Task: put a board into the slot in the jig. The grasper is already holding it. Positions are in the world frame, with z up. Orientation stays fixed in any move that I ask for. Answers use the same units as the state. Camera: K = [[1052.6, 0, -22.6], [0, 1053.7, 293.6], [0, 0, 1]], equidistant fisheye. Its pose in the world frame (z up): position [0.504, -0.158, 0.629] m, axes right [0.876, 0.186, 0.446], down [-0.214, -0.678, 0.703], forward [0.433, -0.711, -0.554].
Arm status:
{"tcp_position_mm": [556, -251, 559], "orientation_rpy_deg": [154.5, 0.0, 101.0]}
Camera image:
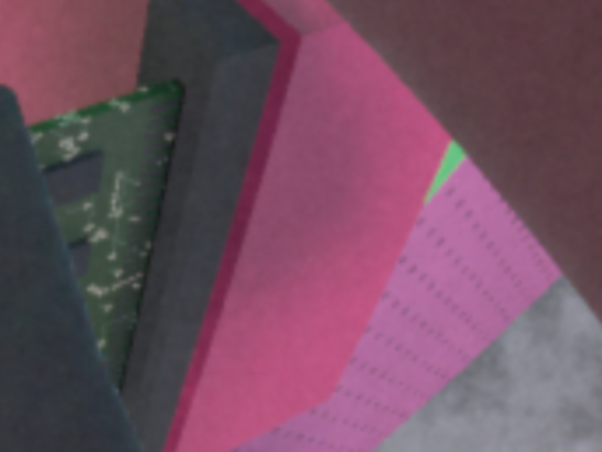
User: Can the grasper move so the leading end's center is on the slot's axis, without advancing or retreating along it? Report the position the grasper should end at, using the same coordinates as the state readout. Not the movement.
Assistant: [556, -251, 559]
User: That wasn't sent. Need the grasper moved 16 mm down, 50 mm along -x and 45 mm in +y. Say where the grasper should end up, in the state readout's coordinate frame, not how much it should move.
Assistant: [506, -206, 543]
